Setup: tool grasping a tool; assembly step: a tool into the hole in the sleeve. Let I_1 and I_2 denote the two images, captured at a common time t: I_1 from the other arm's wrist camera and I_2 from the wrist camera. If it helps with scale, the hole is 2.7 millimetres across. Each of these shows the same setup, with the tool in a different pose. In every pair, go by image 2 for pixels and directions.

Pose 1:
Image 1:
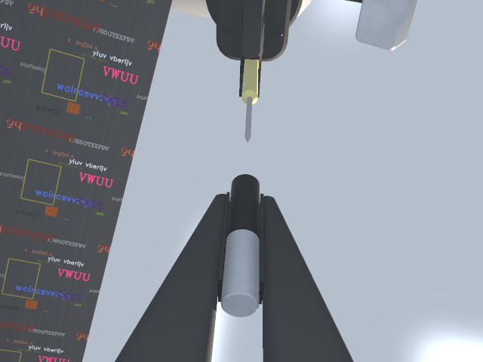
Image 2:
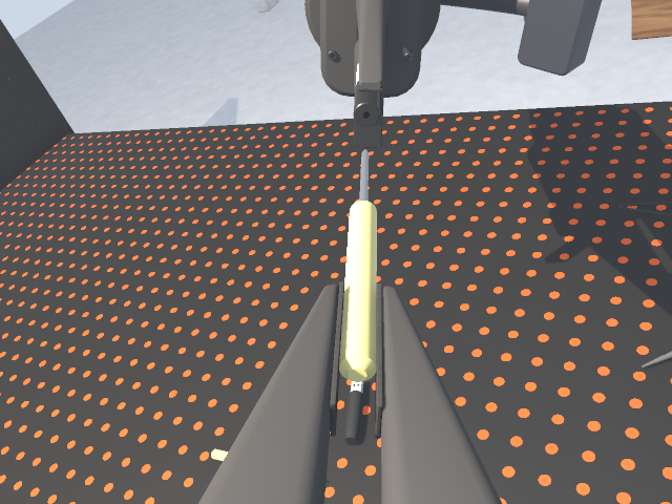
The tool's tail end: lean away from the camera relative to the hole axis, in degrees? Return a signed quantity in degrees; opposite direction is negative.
0
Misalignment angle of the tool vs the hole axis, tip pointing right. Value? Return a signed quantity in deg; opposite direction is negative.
0
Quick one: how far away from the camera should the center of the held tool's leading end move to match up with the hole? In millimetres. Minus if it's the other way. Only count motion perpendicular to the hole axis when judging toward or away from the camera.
0.0
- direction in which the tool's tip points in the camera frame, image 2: [0.05, -0.58, 0.82]

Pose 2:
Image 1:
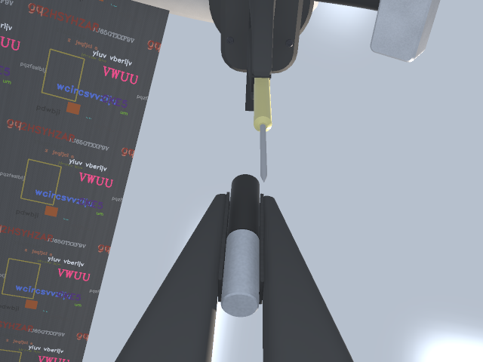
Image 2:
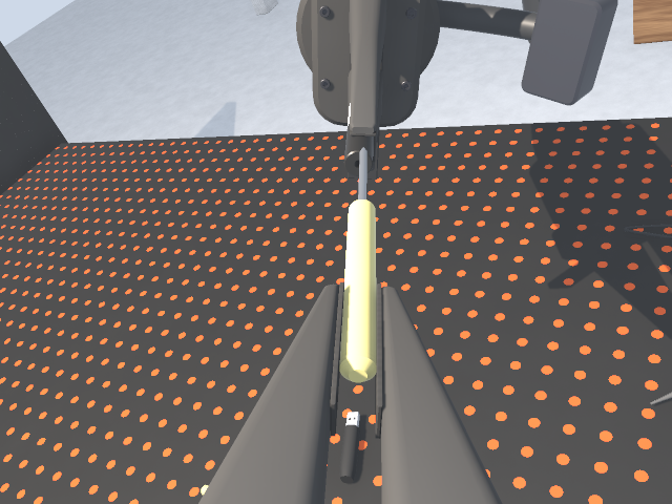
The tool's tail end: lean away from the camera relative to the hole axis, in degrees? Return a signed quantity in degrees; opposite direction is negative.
0
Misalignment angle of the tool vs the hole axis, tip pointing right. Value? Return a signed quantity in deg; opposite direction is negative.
0
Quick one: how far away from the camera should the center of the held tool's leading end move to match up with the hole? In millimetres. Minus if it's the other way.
6.0
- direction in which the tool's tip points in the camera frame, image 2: [0.05, -0.58, 0.81]

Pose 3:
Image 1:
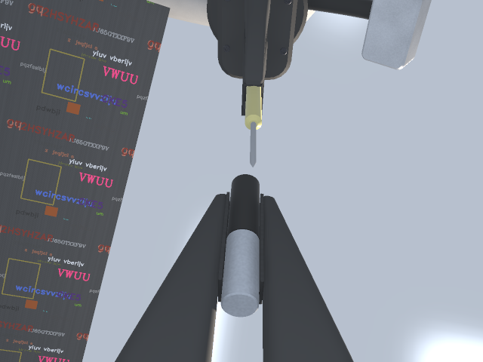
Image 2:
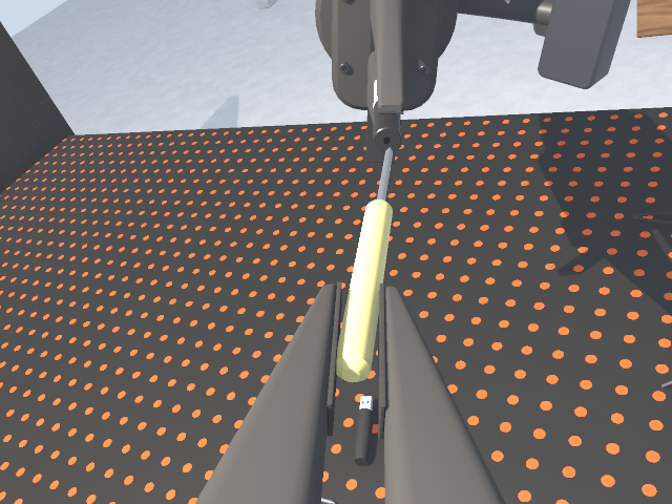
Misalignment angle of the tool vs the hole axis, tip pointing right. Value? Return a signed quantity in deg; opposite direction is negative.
5
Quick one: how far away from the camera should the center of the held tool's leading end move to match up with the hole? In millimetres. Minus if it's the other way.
2.2
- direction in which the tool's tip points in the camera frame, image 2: [0.15, -0.58, 0.80]

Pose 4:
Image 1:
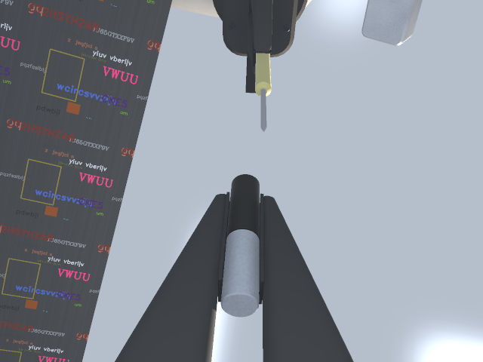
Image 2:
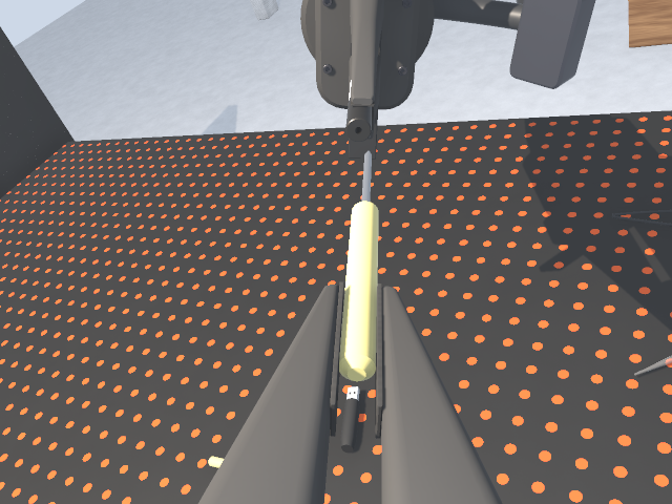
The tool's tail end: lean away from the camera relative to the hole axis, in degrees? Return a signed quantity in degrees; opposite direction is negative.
0
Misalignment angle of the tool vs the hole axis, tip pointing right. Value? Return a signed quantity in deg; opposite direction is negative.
1
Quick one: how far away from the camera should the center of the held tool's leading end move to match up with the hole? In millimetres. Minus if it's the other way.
5.9
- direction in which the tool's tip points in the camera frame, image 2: [0.07, -0.57, 0.82]

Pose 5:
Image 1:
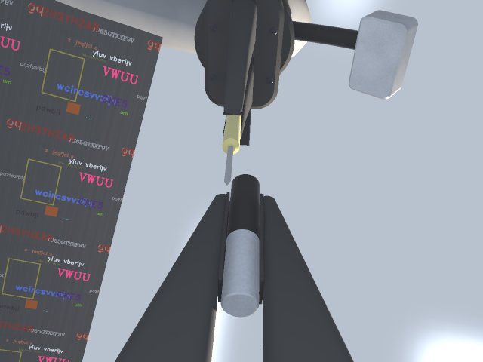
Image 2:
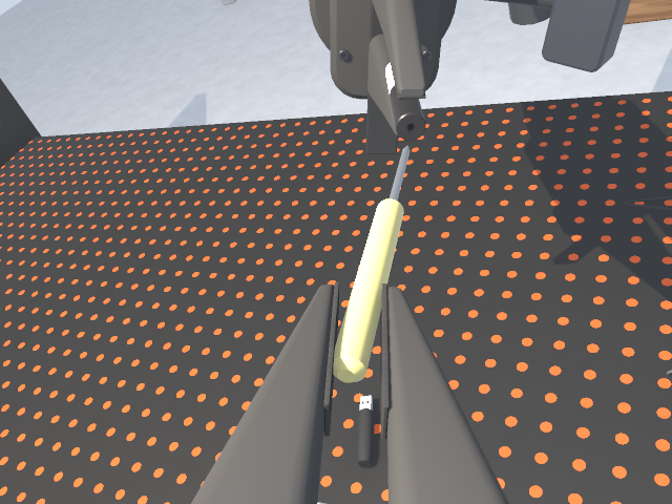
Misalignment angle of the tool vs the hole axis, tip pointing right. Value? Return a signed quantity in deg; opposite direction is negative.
12
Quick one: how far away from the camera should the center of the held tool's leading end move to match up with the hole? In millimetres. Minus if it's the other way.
-5.7
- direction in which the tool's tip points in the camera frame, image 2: [0.21, -0.59, 0.78]
